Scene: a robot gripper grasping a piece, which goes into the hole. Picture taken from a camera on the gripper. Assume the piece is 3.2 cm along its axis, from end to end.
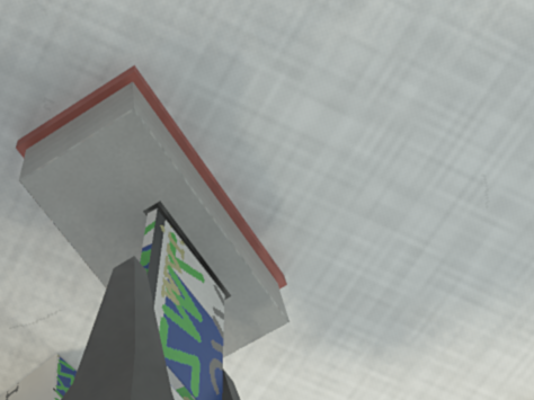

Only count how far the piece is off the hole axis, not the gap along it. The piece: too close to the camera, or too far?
Too close
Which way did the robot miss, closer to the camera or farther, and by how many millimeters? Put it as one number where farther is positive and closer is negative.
-1.2 mm
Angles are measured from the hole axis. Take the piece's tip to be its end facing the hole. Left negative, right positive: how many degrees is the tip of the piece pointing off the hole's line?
8.5°
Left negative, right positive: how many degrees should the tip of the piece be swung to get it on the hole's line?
-8.5°
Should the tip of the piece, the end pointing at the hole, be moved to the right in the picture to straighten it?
No
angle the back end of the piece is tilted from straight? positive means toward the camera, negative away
-6.7°
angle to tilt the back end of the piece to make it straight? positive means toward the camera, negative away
+6.7°
